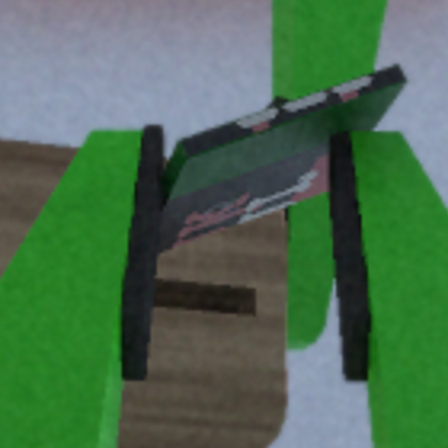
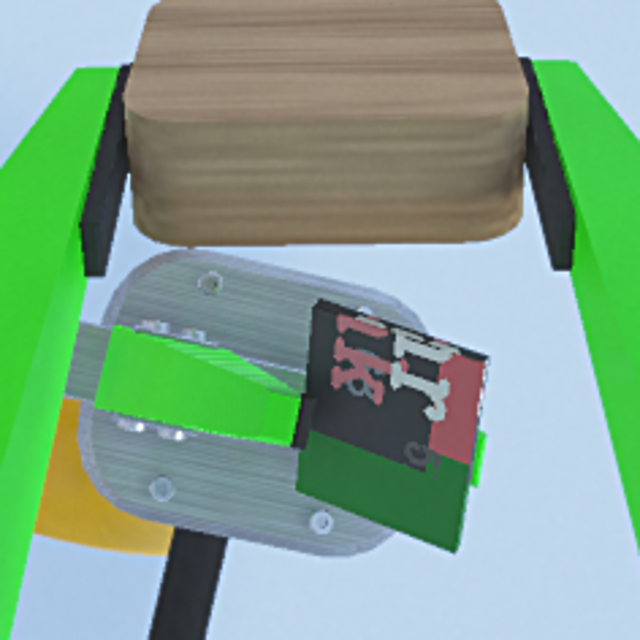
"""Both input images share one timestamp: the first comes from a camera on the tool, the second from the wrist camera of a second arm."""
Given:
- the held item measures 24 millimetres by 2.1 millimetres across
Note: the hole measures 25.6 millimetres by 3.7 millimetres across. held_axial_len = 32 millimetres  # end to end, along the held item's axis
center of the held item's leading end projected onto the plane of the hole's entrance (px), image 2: (400, 173)
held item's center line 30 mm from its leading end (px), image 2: (377, 507)
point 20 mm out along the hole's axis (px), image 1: (199, 239)
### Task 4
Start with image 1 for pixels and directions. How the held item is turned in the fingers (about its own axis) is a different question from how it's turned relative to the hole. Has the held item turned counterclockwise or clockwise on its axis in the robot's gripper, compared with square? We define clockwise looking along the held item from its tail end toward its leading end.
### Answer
counterclockwise
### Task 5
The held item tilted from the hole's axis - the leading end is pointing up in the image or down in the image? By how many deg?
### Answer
up, 2°
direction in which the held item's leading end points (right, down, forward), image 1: [-0.20, 0.45, 0.87]
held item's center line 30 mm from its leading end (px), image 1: (291, 117)
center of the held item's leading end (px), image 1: (233, 216)
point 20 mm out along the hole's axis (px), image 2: (375, 301)
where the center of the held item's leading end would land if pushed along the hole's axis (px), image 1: (182, 279)
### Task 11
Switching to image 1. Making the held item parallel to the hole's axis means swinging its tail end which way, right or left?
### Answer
right
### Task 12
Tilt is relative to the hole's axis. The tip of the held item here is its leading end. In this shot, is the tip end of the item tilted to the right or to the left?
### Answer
It's tilted to the right.
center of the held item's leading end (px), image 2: (399, 329)
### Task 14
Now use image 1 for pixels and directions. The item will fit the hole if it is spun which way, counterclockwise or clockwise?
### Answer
clockwise
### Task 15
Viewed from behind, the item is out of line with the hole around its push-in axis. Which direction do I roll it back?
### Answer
Clockwise
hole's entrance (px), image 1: (157, 292)
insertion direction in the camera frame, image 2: [-0.01, -0.93, -0.37]
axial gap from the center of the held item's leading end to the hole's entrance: 23.0 mm
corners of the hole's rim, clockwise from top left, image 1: (57, 268), (256, 288), (256, 316), (55, 297)
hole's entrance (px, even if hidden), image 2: (375, 165)
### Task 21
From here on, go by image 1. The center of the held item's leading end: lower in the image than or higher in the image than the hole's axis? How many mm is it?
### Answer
higher, 2.0 mm
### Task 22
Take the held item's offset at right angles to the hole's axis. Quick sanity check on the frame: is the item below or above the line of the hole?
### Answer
Above
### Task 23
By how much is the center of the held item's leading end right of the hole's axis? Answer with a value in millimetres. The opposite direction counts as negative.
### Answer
3.1
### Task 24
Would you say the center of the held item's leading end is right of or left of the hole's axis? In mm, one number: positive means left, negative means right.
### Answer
-3.1
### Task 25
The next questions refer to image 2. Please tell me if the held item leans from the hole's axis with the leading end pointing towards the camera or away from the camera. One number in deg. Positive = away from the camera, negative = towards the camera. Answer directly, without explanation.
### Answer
-1
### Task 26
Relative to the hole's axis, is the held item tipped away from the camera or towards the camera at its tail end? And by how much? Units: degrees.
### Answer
away, 1°
